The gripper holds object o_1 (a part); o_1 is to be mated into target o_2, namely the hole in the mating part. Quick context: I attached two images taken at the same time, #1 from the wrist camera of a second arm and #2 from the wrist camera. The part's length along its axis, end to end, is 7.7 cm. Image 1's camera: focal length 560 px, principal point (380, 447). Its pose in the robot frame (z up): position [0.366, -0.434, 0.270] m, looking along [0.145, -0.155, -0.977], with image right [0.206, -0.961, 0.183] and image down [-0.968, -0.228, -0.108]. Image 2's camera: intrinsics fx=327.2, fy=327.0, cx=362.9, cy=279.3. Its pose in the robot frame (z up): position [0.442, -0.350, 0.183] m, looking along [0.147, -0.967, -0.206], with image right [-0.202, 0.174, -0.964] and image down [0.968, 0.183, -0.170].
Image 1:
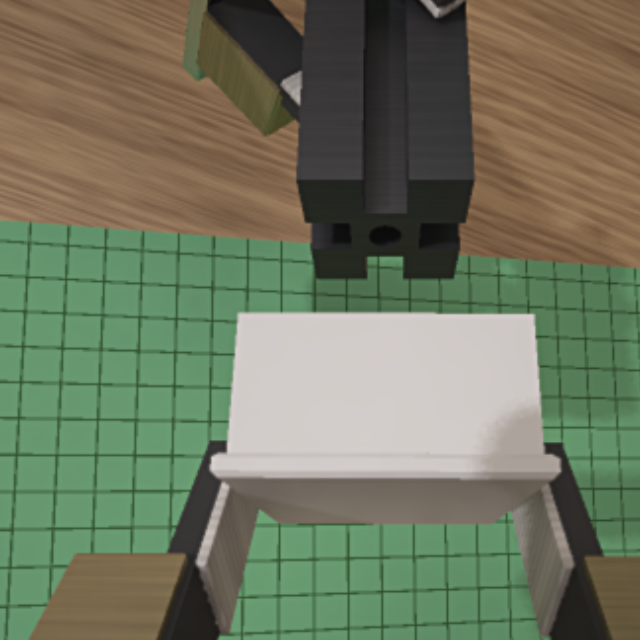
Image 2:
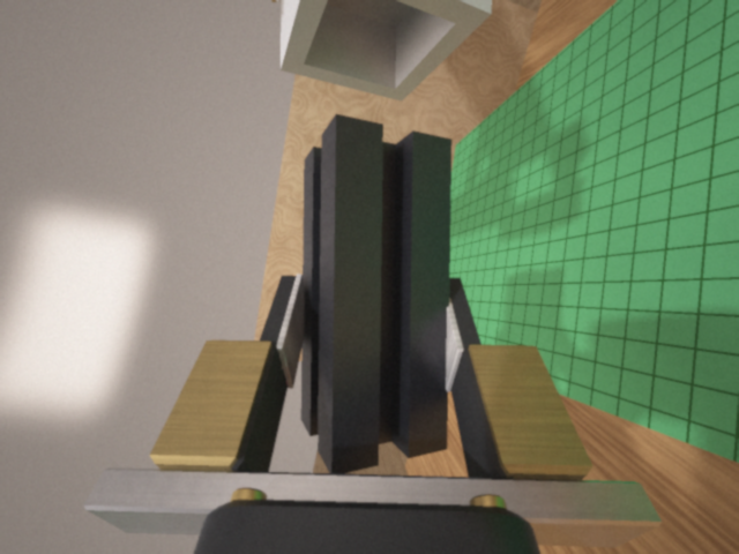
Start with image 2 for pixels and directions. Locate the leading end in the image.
(371, 150)
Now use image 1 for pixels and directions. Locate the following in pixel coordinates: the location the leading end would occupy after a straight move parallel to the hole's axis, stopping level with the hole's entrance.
(384, 372)
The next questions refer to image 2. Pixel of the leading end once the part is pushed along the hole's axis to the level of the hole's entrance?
(372, 45)
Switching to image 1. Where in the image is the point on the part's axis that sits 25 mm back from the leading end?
(385, 131)
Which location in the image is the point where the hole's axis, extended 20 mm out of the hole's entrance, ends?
(385, 274)
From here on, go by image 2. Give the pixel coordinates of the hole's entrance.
(372, 45)
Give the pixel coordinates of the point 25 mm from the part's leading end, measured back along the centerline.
(370, 242)
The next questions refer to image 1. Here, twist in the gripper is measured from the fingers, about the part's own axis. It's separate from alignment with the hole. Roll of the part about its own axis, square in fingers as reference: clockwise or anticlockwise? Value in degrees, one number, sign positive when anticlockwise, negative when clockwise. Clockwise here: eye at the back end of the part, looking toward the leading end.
-24
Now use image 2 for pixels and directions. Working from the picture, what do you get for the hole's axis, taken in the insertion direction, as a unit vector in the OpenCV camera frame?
[0.01, -1.00, -0.01]
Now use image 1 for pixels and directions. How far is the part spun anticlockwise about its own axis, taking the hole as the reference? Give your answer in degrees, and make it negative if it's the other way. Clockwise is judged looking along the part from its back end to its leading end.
0
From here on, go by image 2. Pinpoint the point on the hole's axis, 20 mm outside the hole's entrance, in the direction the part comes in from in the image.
(371, 119)
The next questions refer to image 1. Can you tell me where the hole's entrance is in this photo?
(385, 372)
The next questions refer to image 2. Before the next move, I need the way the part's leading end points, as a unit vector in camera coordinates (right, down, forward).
[0.01, -1.00, -0.01]
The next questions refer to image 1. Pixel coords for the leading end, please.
(385, 236)
